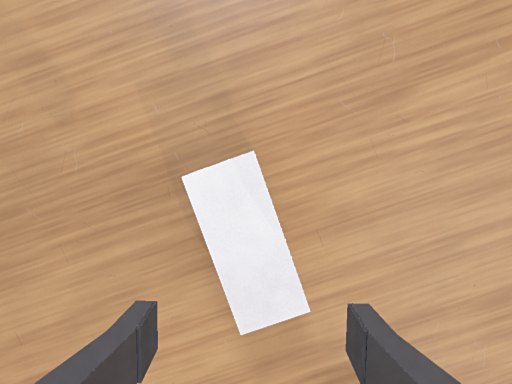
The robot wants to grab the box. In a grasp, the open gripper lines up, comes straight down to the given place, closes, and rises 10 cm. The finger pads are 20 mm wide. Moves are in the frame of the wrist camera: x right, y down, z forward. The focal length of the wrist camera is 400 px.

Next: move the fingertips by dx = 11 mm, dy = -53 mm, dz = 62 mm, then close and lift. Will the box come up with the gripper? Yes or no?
No

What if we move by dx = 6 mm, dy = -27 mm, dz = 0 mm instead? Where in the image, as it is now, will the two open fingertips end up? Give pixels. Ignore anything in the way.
(171, 256) and (360, 259)

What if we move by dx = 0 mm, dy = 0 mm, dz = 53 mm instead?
(182, 291) and (323, 293)
